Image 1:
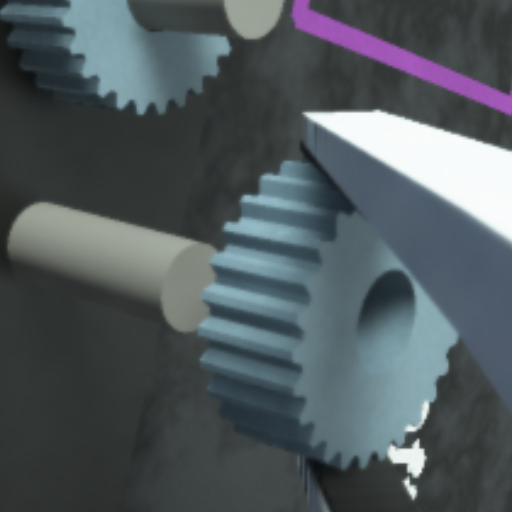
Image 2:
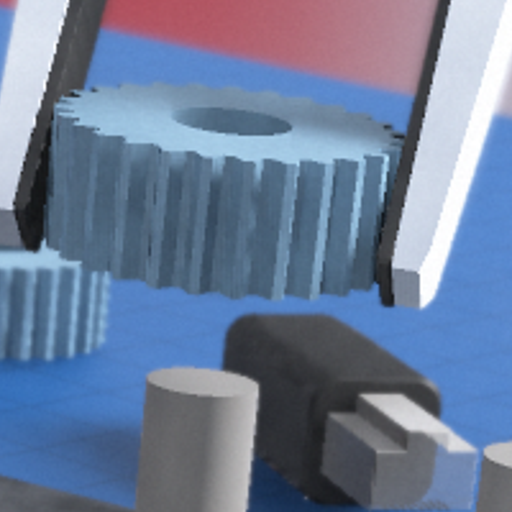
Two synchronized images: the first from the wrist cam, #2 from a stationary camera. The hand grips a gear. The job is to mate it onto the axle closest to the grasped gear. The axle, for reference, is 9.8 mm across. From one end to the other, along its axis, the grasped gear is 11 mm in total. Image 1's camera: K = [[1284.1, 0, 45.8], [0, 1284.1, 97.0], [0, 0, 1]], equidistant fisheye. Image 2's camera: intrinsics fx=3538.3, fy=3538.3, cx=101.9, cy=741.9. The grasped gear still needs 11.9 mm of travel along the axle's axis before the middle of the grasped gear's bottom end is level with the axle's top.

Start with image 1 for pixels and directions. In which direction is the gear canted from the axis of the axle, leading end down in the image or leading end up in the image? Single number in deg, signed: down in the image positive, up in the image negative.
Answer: 2

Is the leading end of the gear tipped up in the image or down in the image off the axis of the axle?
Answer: Down
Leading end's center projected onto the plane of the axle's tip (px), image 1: (211,276)
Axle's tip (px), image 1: (194,287)
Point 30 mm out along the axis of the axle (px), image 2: (236,33)
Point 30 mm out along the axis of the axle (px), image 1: (425,353)
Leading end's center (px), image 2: (216,253)
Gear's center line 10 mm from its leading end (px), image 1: (376,318)
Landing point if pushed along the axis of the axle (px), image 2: (203,389)
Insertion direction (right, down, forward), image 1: [-0.63, -0.10, 0.77]

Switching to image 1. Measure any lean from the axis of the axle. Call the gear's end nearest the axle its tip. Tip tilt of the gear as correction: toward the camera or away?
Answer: As correction, the tip should be tilted 2° away from the camera.

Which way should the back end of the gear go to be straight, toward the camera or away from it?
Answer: Toward the camera, by 2°.

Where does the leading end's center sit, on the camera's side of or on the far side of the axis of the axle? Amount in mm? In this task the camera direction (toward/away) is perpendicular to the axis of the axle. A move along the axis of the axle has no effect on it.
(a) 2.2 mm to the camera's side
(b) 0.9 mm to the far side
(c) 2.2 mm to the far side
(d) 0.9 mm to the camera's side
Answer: c

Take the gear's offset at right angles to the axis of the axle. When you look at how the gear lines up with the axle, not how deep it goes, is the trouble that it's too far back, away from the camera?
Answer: Yes
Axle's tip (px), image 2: (202,381)
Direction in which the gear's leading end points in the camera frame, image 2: [-0.09, 0.92, 0.37]
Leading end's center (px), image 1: (295,300)
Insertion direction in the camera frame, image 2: [-0.09, 0.94, 0.34]
